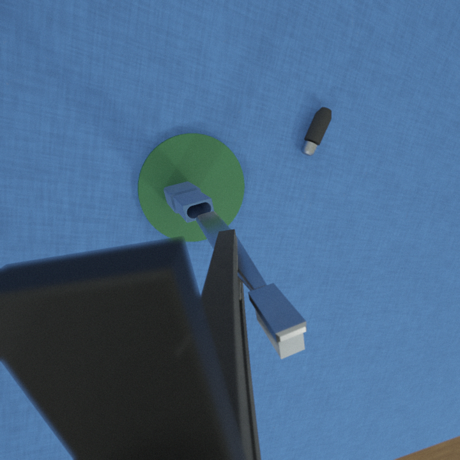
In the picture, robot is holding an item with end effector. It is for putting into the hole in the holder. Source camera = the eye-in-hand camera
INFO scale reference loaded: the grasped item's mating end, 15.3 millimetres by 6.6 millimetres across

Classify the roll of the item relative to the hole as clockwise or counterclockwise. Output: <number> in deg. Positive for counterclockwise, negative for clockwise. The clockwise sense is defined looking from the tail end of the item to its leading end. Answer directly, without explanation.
1.2

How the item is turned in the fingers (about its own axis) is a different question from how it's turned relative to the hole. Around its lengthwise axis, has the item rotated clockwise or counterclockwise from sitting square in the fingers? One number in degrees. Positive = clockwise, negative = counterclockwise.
0.0
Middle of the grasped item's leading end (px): (205, 215)
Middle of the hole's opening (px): (199, 210)
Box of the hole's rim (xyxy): [186, 202, 211, 218]
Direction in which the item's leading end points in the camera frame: [-0.30, -0.35, 0.89]
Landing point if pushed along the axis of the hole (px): (201, 212)
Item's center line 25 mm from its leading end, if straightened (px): (217, 225)
